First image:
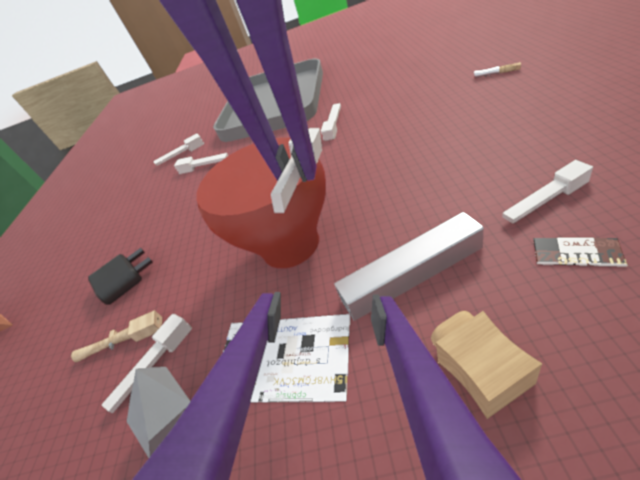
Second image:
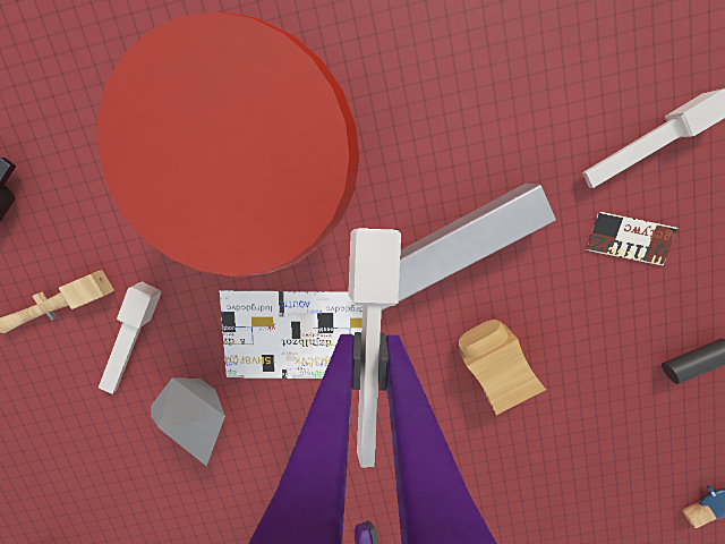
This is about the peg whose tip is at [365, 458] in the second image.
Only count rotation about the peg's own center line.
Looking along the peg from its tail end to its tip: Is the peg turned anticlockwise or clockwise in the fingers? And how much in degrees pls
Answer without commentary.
9.2 degrees anticlockwise
